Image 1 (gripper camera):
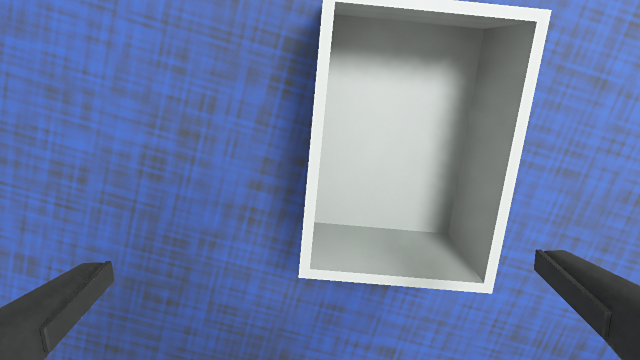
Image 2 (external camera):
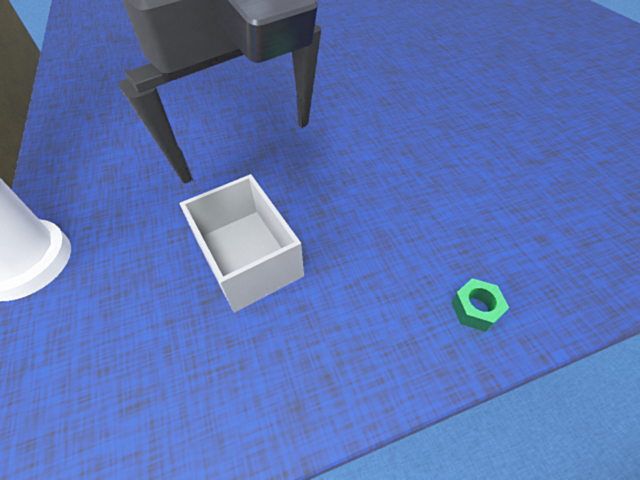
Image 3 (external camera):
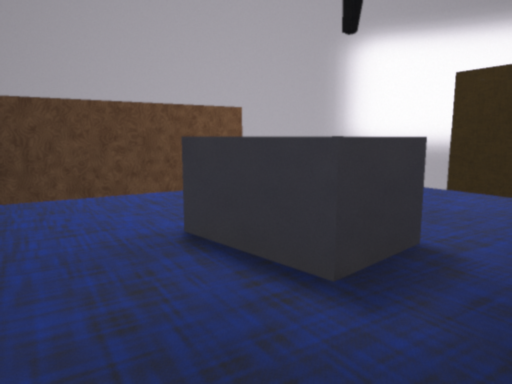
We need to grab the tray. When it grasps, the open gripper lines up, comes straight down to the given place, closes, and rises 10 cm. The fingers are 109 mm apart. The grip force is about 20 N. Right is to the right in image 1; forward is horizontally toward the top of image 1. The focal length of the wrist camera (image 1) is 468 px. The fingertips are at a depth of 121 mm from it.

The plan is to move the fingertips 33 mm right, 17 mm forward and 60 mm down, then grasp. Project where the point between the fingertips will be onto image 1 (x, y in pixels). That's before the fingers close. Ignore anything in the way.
(411, 151)

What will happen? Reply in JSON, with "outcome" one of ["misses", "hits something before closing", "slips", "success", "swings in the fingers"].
{"outcome": "success"}
